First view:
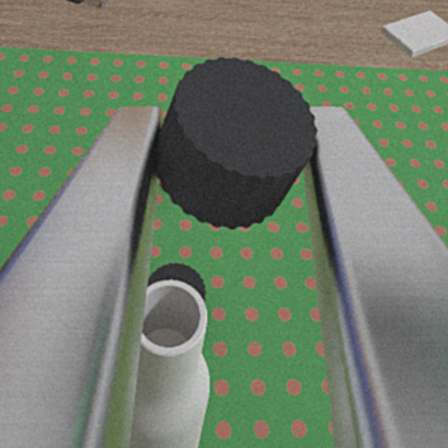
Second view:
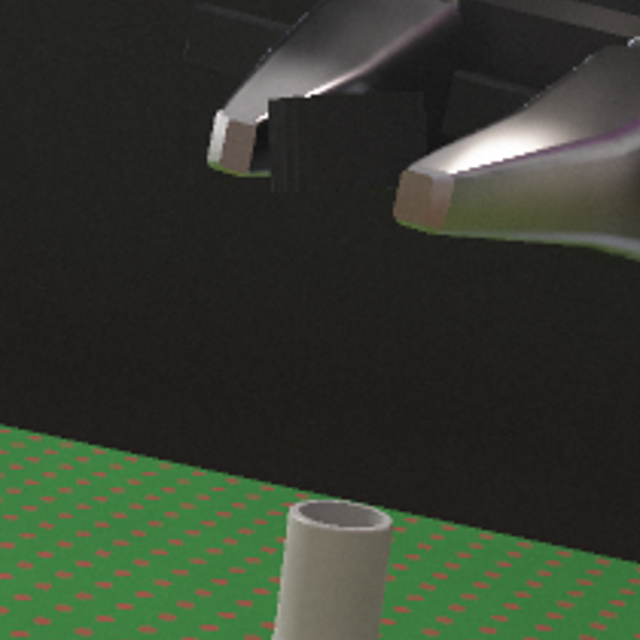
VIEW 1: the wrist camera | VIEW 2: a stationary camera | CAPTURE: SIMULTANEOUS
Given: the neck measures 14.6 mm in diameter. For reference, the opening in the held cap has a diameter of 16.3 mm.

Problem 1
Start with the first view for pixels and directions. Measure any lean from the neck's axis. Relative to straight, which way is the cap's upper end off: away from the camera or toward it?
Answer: Its upper end is off toward the camera.
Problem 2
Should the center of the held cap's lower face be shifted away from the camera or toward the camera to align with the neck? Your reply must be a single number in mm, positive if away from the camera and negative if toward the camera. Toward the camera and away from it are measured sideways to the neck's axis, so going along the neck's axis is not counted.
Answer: 0.2
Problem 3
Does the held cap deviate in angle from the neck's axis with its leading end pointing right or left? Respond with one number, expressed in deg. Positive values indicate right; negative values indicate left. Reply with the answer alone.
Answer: -11
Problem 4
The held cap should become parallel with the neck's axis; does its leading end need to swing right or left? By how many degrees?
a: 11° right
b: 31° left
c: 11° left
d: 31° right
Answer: a
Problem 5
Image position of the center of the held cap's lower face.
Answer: [221, 164]
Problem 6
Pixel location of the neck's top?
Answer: [169, 315]
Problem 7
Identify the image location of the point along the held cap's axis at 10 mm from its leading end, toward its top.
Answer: [241, 123]
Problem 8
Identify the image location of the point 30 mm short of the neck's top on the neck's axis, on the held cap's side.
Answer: [180, 219]
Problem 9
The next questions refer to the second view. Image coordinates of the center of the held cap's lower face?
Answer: [348, 189]
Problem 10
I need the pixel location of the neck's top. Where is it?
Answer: [341, 514]
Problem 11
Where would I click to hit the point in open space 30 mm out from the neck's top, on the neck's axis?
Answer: [367, 304]
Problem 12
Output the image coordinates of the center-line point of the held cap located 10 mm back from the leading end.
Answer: [345, 115]
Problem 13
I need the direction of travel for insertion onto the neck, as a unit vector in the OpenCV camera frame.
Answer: [-0.09, 0.97, 0.24]
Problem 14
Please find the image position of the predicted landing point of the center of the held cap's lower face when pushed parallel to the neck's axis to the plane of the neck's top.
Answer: [310, 505]
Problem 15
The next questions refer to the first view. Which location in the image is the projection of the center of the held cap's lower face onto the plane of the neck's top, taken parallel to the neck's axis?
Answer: [195, 320]
